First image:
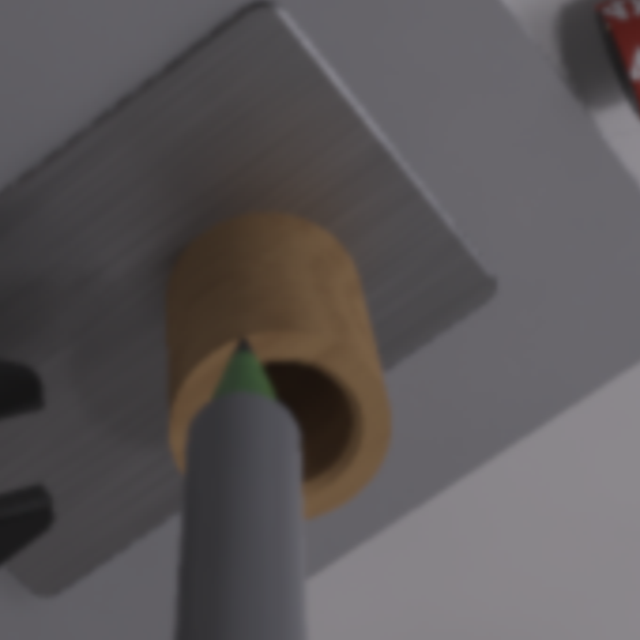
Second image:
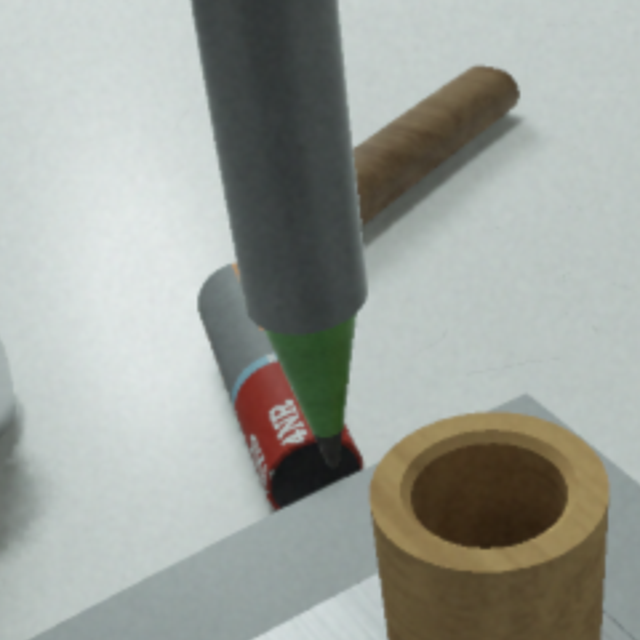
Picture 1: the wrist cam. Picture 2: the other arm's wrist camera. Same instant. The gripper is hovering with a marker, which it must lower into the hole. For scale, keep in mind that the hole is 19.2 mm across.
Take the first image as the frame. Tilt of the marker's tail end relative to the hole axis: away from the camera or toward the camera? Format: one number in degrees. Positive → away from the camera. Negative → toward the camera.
-1
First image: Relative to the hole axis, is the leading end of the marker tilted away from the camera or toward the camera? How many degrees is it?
Away, 1°
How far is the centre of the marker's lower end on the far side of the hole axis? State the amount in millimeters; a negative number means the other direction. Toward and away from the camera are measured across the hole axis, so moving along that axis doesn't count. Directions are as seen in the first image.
-17.9
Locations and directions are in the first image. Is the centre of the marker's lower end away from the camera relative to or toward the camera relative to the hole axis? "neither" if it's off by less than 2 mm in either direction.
Toward
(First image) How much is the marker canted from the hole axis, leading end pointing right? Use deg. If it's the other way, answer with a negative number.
3
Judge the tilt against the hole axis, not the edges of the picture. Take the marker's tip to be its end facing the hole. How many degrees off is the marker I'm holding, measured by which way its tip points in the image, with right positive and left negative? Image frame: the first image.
3°
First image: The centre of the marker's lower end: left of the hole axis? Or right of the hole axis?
Left
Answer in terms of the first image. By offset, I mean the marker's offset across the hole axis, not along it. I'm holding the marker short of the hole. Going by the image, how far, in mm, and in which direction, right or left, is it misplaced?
3.3 mm, left
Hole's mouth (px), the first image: (280, 429)
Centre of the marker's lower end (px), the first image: (243, 342)
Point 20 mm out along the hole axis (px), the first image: (292, 514)
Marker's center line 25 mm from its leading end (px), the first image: (242, 447)
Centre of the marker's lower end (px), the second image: (333, 464)
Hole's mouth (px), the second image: (489, 486)
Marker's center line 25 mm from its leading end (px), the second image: (305, 287)
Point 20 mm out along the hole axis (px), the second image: (484, 351)
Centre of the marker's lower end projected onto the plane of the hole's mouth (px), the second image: (341, 516)
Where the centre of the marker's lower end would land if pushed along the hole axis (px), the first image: (240, 311)
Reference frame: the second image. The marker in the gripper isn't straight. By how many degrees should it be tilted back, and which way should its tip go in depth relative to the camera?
3°, tip toward the camera
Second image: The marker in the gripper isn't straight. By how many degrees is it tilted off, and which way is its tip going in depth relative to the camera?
3°, tip away from the camera
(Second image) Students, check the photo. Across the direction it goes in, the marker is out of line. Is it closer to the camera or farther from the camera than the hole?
Closer
